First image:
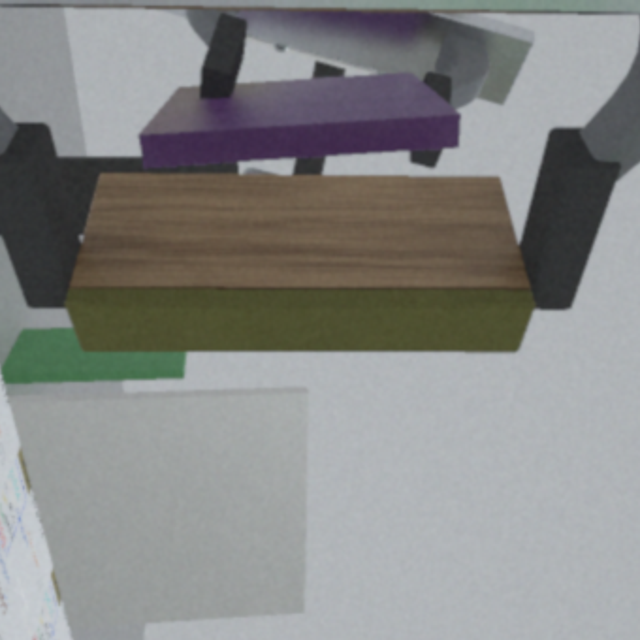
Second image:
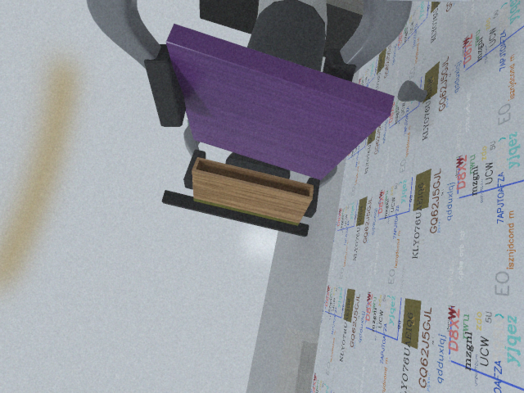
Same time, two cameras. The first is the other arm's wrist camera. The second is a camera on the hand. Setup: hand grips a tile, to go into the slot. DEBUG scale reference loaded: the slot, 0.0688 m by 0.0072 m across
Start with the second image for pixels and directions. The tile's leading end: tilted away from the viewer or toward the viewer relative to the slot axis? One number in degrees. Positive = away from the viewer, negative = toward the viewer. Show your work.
Leading end at (259, 154)
50 mm back along its center line: (272, 105)
If it were straight, that would be at (279, 68)
The difference has a component of 29.8 px toward the viewer
At about 1.7 px/mm, that's 29.8 / 1.7 = 17.5 mm
Its rear end leans asin(17.5 / 50) = 20° that way, so its leading end points away from the viewer
=> +20
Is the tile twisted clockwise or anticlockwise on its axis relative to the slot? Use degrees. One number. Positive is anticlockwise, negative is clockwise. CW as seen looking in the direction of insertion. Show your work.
Across its leading end, its midline runs from (196, 134) to (322, 174)
Matched to the slot, that would run from (194, 137) to (323, 170)
So it's rolled about 3° clockwise
=> -3
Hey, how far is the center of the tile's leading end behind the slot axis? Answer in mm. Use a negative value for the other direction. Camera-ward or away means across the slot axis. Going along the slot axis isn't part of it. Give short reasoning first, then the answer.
Leading end at (259, 154), slot at (254, 178)
Gap along the axis ≈ 26.8 mm
Pushed straight in, it lands at (252, 184)
Its miss has a component of 6.0 px toward the viewer
Scale that way ≈ 1.36 px/mm
Offset = 6.0 / 1.36 = 4.4 mm
=> -4.4
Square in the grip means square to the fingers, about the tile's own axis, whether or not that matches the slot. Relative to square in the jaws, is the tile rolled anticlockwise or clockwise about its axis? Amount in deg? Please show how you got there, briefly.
Across its leading end, its midline runs from (196, 134) to (322, 174)
Square in the fingers, that would run from (192, 152) to (324, 156)
So it's rolled about 17° clockwise
=> 17° clockwise
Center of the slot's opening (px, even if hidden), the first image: (301, 201)
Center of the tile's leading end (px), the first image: (300, 141)
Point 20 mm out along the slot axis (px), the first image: (301, 140)
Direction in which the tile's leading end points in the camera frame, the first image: [0.04, 0.57, -0.82]
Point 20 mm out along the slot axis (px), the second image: (259, 156)
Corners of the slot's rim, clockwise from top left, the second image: (199, 160), (310, 187), (309, 196), (195, 169)
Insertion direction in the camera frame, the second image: [-0.15, 0.54, 0.83]
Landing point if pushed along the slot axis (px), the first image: (300, 221)
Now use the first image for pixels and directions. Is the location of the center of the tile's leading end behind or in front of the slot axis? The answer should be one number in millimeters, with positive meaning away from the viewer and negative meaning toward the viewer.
+4.4
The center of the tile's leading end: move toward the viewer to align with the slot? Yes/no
Yes
